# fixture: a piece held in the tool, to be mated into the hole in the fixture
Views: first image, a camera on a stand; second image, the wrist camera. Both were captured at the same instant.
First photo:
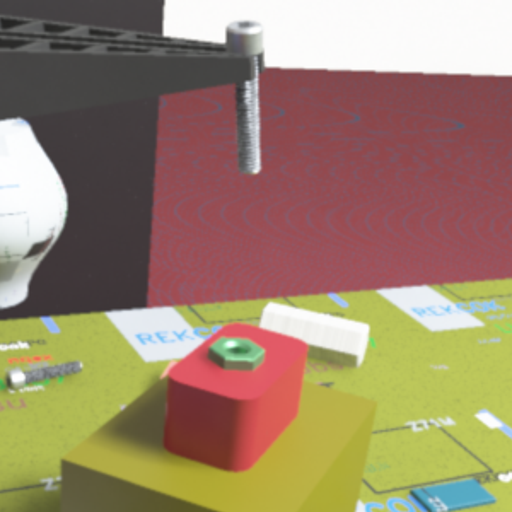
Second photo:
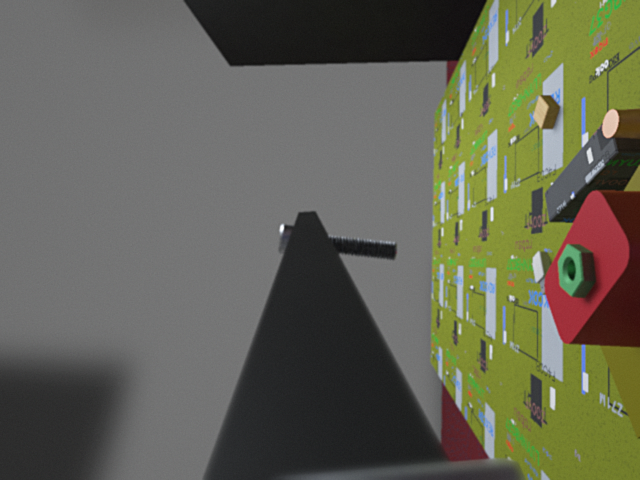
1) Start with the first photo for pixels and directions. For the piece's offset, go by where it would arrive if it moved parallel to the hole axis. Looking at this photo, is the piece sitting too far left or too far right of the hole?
It's sitting too far left.

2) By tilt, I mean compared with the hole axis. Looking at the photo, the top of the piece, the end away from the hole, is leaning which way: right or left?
left

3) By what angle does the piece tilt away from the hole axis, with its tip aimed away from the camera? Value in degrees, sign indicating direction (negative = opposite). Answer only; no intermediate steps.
9

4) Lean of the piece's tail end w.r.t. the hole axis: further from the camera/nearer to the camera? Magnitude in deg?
Nearer, 9°

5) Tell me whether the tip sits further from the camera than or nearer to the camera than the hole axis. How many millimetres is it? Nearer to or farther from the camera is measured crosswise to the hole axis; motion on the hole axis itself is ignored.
Nearer, 6.0 mm

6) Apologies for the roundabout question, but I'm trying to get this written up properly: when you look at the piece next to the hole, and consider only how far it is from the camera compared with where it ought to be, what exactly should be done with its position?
Move it farther from the camera

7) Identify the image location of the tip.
(249, 169)

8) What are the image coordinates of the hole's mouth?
(237, 347)

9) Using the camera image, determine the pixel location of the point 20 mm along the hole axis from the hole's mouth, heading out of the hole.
(244, 284)

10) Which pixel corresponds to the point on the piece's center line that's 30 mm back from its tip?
(245, 52)

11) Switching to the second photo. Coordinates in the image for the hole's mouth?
(568, 270)

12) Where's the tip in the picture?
(394, 251)

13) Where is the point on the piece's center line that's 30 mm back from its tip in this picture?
(300, 241)

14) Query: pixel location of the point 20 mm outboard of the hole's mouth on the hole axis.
(502, 268)

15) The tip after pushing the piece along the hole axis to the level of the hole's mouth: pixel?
(576, 256)

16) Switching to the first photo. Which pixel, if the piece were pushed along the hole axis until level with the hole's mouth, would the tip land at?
(229, 355)
